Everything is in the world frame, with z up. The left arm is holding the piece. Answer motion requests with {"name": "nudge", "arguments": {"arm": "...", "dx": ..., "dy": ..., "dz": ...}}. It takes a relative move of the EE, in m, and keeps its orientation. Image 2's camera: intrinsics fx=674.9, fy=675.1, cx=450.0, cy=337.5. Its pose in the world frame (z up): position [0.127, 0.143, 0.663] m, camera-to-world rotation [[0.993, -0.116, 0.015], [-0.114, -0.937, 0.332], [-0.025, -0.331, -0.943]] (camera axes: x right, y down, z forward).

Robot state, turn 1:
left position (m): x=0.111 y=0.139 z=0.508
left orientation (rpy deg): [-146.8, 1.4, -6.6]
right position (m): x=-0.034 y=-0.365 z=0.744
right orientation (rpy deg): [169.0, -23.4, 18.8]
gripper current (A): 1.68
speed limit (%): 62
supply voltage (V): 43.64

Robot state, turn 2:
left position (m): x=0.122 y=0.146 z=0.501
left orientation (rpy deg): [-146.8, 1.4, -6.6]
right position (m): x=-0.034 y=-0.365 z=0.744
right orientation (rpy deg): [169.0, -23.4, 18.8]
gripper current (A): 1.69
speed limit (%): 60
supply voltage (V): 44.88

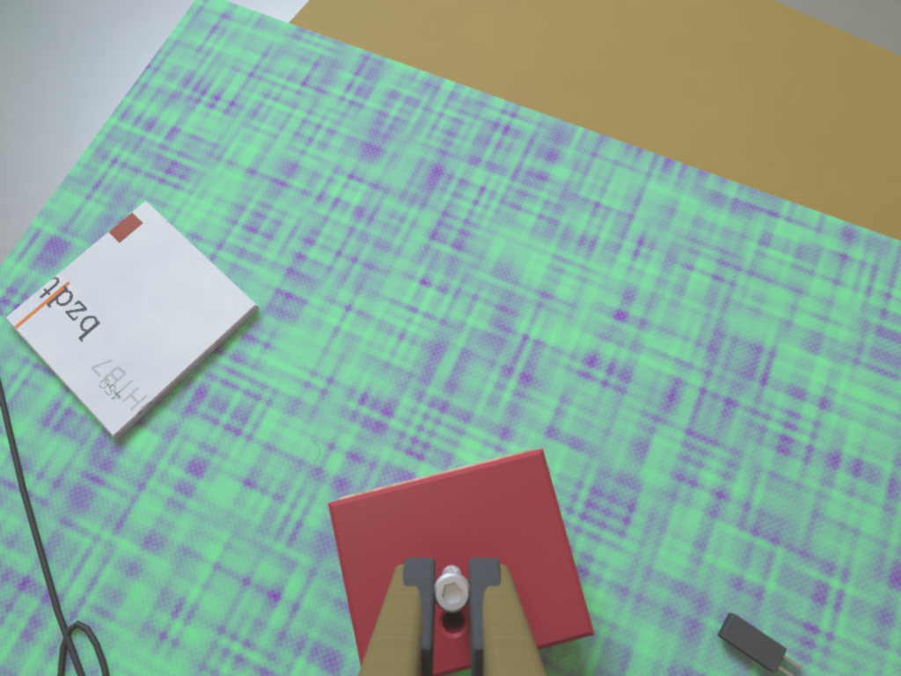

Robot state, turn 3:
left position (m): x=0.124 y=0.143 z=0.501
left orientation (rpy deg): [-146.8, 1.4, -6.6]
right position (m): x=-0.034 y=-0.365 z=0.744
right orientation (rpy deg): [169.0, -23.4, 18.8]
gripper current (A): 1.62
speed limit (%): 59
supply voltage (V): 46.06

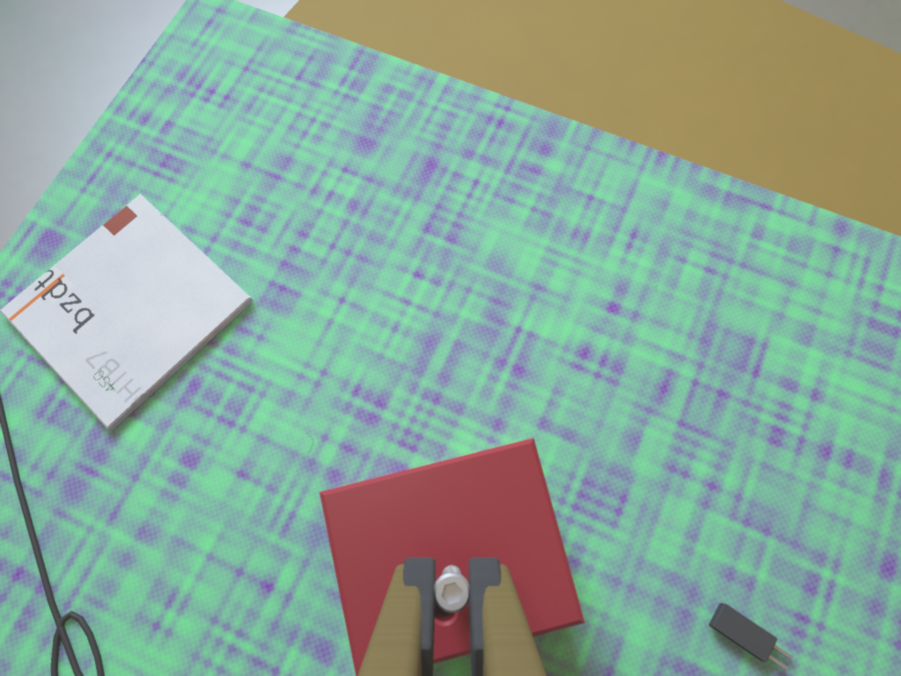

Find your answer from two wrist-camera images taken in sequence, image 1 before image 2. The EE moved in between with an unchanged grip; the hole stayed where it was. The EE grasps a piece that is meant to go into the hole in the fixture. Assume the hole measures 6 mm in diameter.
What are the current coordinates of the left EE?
x=0.124 y=0.143 z=0.501
